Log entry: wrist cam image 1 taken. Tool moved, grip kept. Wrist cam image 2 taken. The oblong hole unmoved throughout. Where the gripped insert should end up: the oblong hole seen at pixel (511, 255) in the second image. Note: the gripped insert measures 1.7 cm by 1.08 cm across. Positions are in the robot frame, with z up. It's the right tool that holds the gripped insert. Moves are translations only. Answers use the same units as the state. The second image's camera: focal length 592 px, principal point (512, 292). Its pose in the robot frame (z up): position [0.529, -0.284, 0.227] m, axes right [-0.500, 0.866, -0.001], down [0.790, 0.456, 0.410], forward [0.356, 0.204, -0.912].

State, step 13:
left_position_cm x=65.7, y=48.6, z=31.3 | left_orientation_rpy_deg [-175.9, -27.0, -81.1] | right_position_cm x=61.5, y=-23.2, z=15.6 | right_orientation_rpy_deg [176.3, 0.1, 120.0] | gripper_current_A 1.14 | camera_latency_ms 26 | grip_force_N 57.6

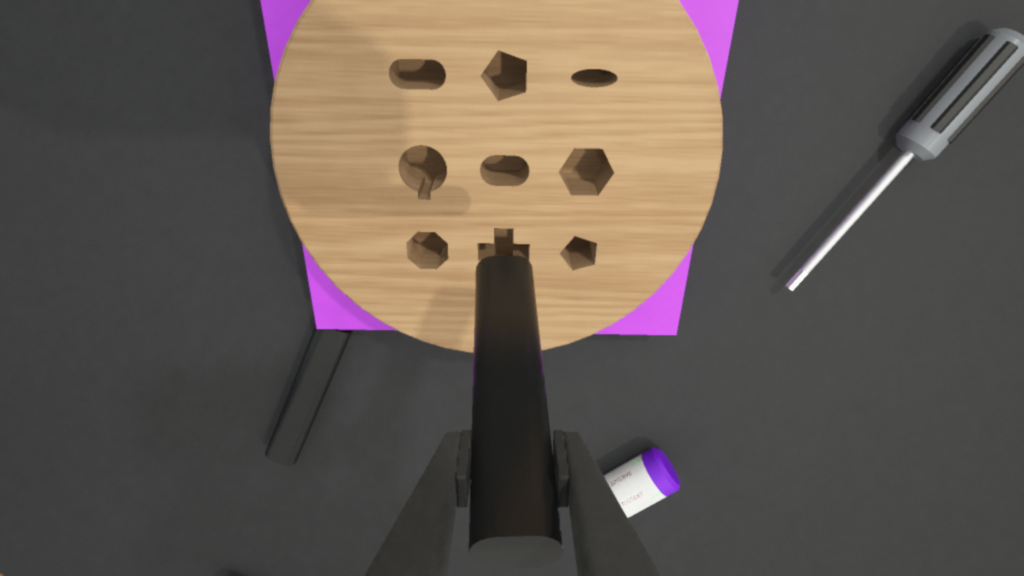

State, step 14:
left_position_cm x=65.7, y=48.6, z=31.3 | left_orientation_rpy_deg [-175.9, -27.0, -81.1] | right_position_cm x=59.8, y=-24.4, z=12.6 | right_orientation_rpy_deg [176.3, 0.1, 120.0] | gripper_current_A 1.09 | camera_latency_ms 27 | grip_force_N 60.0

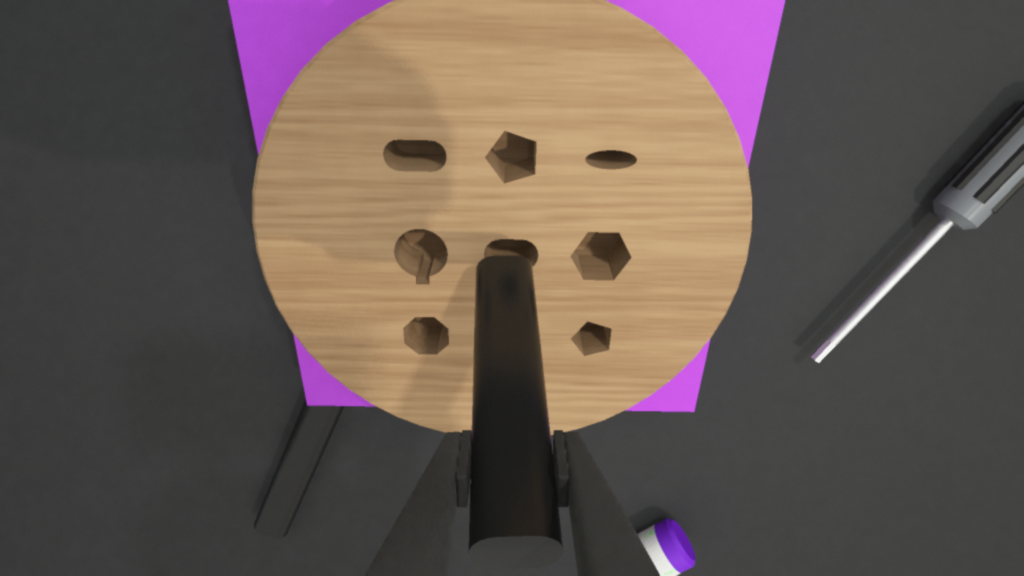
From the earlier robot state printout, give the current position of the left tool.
x=65.7, y=48.6, z=31.3
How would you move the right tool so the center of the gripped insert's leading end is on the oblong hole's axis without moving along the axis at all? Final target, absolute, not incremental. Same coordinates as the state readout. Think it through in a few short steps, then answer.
Now at x=59.8, y=-24.4, z=12.6
Move by x=-0.1, y=0.2, z=0.0
x: 59.8 - 0.1 = 59.7
y: -24.4 + 0.2 = -24.2
z: 12.6 + 0.0 = 12.6
=> x=59.7, y=-24.2, z=12.6
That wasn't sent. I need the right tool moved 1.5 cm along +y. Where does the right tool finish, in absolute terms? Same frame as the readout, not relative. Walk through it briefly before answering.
Now at x=59.8, y=-24.4, z=12.6
Move by x=0.0, y=1.5, z=0.0
x: 59.8 + 0.0 = 59.8
y: -24.4 + 1.5 = -22.9
z: 12.6 + 0.0 = 12.6
=> x=59.8, y=-22.9, z=12.6
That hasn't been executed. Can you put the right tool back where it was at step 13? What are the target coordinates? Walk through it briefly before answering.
Now at x=59.8, y=-24.4, z=12.6
Move by x=1.7, y=1.2, z=3.0
x: 59.8 + 1.7 = 61.5
y: -24.4 + 1.2 = -23.2
z: 12.6 + 3.0 = 15.6
=> x=61.5, y=-23.2, z=15.6
